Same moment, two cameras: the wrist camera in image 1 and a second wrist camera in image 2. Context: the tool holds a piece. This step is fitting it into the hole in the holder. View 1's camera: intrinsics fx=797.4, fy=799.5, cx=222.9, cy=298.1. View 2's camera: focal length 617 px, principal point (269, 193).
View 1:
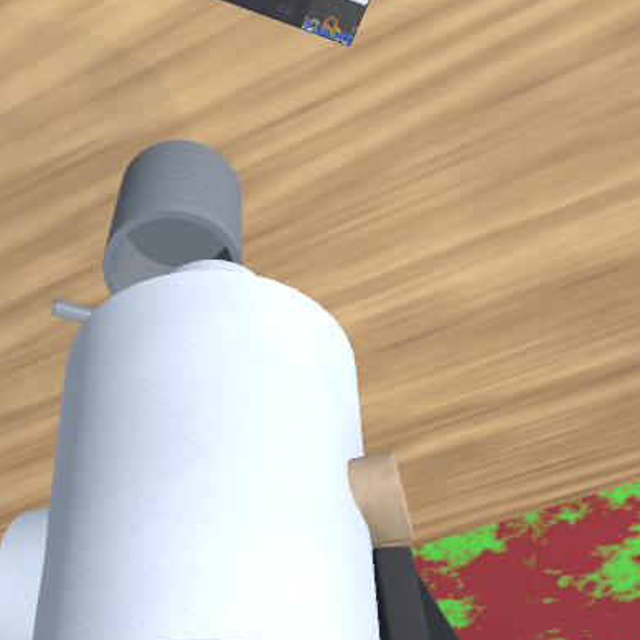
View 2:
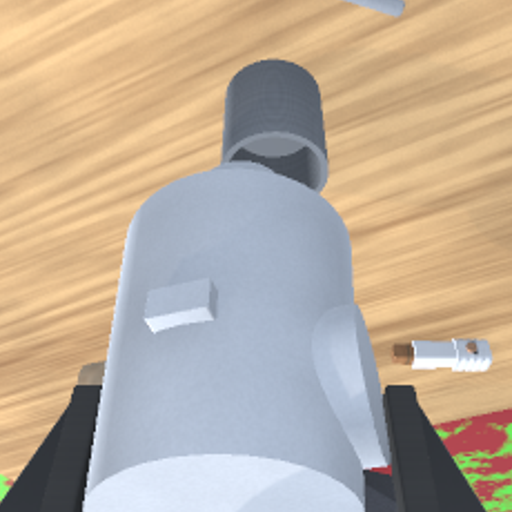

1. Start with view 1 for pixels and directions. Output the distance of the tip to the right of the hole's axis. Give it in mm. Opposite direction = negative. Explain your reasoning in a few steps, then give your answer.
Tip at (212, 305), hole at (172, 272)
Gap along the axis ≈ 10.8 mm
Pushed straight in, it lands at (213, 277)
Its miss has a component of 41.1 px right
Scale that way ≈ 4.37 px/mm
Offset = 41.1 / 4.37 = 9.4 mm
Answer: 9.4

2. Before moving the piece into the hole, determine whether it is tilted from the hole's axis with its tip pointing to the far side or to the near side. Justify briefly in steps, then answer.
Tip at (212, 305)
50 mm back along its center line: (209, 496)
If it were straight, that would be at (206, 480)
The difference has a component of 16.4 px to the far side
At about 4.02 px/mm, that's 16.4 / 4.02 = 4.1 mm
Its tail end leans asin(4.1 / 50) = 5° that way, so its tip points to the near side
Answer: near side

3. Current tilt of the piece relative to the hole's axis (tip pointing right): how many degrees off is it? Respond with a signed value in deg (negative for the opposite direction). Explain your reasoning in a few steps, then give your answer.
Tip at (212, 305)
50 mm back along its center line: (209, 496)
If it were straight, that would be at (206, 480)
The difference has a component of 4.5 px right
At about 5.91 px/mm, that's 4.5 / 5.91 = 0.8 mm
Its tail end leans asin(0.8 / 50) = 1° that way, so its tip points left
Answer: -1

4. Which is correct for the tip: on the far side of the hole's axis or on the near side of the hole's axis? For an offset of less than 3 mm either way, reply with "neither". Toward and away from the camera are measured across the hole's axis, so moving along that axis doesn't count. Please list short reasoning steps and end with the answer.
View 1: tip at (212, 305), hole at (172, 272)
View 2: tip at (242, 196), hole at (274, 173)
Let g be the gap along the axis, d the offset away from view 1's camera, and s the offset to the right in view 1
s ≈ 9.4 mm
In view 1 it looks 6.3 mm out along the axis: 0.56 g + 0.83 d - 0.04 s = 6.3
In view 2 it looks 6.1 mm out along the axis: 0.68 g - 0.73 d - 0.08 s = 6.1
Solving: g = 10.9 mm, d = 0.7 mm
Answer: neither
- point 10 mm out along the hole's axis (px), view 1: (169, 297)
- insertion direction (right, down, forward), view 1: [0.01, -0.58, 0.82]
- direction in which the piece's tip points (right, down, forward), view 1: [0.00, -0.64, 0.76]
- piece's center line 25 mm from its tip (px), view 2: (238, 261)
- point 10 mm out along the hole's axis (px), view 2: (275, 198)
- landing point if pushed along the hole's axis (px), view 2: (242, 170)
